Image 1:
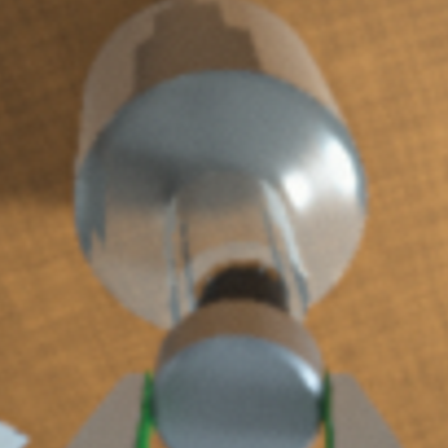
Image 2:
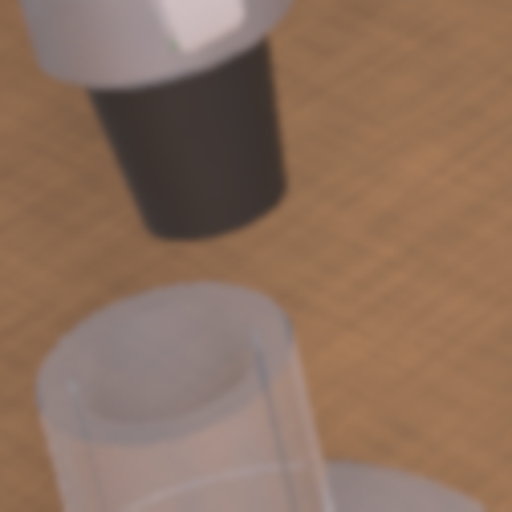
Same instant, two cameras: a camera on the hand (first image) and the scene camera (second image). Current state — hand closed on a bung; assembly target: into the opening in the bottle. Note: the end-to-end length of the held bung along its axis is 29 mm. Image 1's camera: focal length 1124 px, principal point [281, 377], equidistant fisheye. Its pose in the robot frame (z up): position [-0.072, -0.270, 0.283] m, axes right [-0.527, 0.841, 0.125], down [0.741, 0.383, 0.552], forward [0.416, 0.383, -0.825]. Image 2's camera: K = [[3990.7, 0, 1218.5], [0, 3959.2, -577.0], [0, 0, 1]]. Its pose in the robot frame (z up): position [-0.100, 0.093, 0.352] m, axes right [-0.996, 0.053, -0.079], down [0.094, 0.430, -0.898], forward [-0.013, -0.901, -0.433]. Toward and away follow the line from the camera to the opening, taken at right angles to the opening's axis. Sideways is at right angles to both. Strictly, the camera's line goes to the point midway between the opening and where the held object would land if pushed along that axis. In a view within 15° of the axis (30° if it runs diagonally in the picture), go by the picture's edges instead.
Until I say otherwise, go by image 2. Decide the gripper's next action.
Tilt the bung's rear end 7° toward the camera, pivoting on its leading end. Move the bung 7.6 mm left and 2.6 mm toward the camera. Then push it straight in.
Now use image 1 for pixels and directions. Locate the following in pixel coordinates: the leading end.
[242, 303]
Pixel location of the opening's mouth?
[239, 303]
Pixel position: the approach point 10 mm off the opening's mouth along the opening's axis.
[245, 334]
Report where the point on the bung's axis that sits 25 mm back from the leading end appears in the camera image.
[237, 396]
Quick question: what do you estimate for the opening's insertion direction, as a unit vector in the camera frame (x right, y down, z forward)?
[-0.12, -0.55, 0.82]
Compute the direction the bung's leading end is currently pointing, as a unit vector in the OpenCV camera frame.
[0.00, -0.56, 0.83]
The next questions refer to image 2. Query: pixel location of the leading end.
[215, 203]
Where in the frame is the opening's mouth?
[165, 362]
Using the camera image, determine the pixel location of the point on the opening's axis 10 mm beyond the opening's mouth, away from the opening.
[144, 276]
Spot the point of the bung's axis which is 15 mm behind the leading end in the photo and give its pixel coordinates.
[177, 61]
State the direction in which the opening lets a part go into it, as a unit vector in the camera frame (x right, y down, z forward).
[0.08, 0.90, 0.43]
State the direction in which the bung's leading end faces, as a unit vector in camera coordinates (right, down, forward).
[0.15, 0.93, 0.34]
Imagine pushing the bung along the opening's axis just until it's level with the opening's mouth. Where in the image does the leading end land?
[243, 323]
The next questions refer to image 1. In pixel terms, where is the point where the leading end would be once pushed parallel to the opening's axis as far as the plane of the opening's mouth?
[234, 261]
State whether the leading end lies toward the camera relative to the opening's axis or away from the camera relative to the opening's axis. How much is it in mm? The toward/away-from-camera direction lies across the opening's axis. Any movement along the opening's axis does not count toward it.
Toward, 8.1 mm
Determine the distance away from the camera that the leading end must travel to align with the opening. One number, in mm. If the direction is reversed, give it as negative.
8.1
